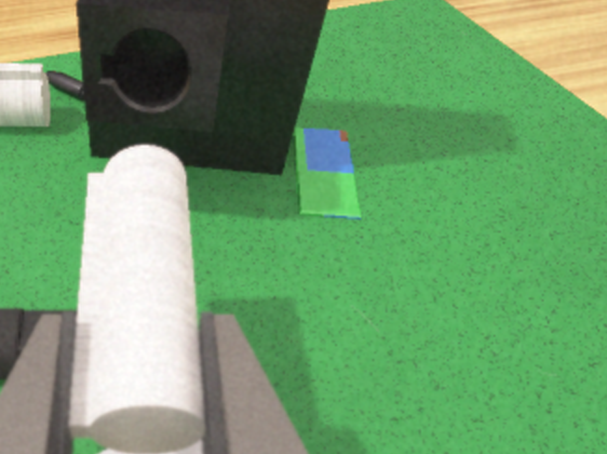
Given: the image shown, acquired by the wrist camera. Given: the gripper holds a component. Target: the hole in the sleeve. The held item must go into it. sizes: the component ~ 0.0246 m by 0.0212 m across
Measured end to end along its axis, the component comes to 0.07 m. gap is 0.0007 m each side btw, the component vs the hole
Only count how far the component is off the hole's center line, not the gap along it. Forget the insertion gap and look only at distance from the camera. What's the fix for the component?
Move it toward the camera.

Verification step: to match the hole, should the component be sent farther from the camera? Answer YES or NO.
NO

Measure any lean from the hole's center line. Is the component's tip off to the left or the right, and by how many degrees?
The left, 8.6°

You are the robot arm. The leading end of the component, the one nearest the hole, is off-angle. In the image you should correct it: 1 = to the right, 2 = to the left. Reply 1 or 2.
1

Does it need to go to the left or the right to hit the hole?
left

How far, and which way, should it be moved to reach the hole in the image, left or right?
6 mm left

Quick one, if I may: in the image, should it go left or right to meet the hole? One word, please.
left

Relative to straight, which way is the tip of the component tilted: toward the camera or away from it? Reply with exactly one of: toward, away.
away
